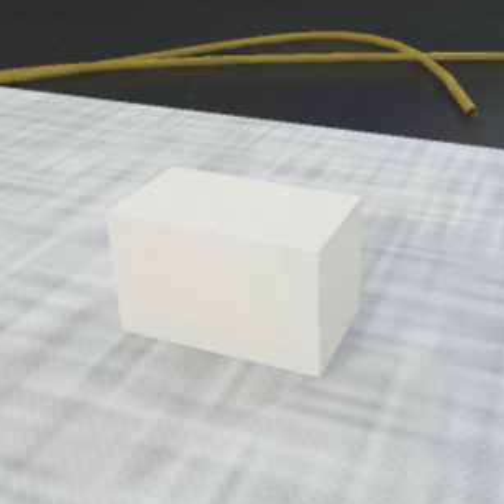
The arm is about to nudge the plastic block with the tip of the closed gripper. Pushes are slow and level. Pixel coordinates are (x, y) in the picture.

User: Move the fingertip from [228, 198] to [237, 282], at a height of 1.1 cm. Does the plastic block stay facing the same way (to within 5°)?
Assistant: No
